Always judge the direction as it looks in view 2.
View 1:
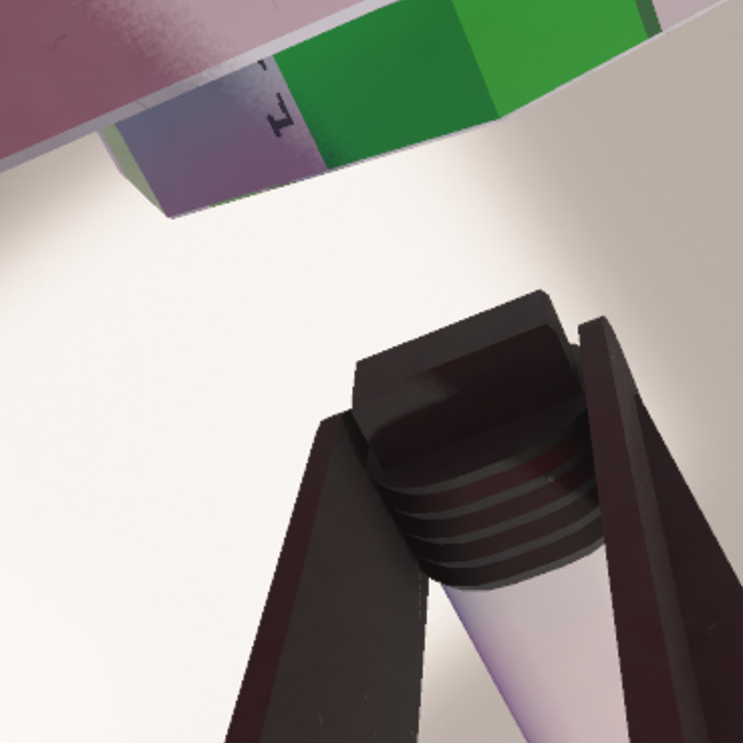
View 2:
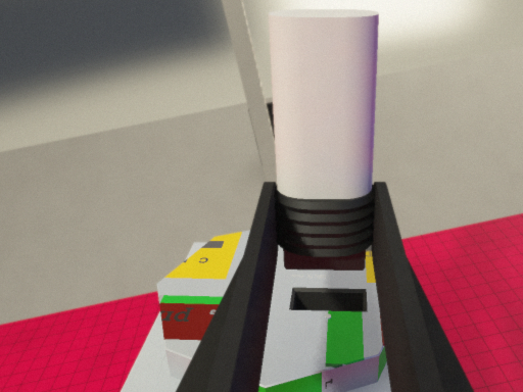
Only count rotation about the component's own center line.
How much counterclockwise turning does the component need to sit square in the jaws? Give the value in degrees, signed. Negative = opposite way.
2
